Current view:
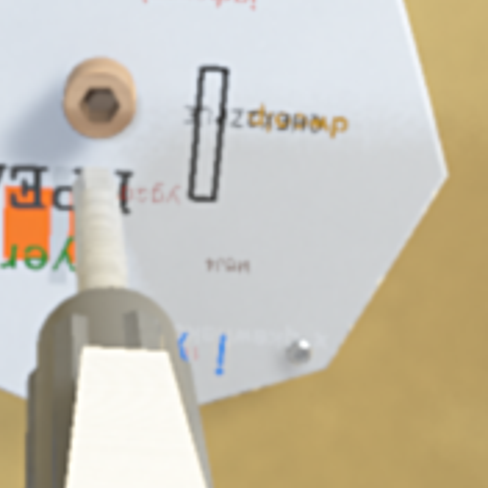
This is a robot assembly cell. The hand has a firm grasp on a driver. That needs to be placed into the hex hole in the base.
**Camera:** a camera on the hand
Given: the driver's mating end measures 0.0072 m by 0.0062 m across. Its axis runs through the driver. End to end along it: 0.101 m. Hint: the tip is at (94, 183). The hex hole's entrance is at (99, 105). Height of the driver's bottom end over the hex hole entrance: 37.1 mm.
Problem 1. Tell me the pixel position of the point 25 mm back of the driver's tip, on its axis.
(99, 249)

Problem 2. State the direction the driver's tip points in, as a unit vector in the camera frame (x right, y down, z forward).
[-0.03, -0.55, 0.83]

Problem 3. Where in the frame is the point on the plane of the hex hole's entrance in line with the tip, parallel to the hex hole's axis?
(96, 114)

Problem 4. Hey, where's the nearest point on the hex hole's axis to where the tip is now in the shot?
(97, 173)

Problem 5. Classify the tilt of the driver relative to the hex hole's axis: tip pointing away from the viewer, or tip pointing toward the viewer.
Toward

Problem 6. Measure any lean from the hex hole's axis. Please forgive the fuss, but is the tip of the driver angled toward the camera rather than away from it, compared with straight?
Yes

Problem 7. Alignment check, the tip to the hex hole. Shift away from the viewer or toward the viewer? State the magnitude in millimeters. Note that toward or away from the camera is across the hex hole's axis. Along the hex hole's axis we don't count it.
1.8 mm toward

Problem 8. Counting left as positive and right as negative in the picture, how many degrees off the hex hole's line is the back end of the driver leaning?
-2.4°

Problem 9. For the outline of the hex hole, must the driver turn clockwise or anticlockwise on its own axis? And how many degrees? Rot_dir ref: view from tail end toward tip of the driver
0.3° anticlockwise
